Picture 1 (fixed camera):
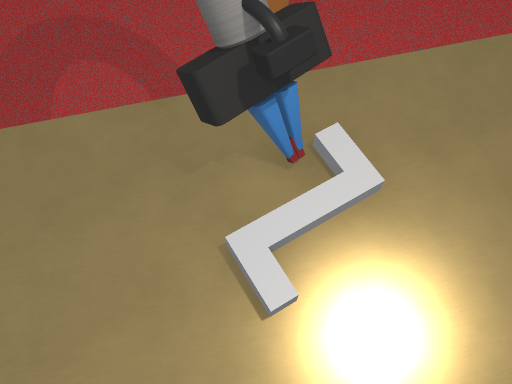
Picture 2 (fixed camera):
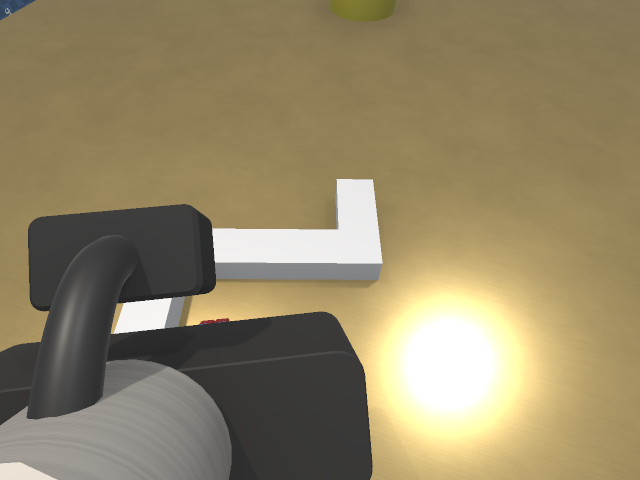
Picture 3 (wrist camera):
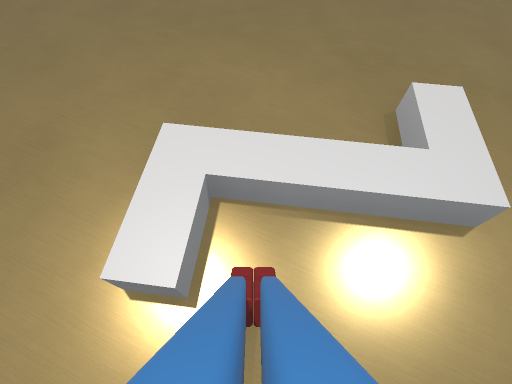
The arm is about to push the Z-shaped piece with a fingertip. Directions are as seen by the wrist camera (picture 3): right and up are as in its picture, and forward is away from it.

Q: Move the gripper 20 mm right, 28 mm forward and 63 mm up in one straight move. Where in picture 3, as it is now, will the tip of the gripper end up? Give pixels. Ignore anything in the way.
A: (290, 143)

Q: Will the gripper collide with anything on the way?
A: Yes.
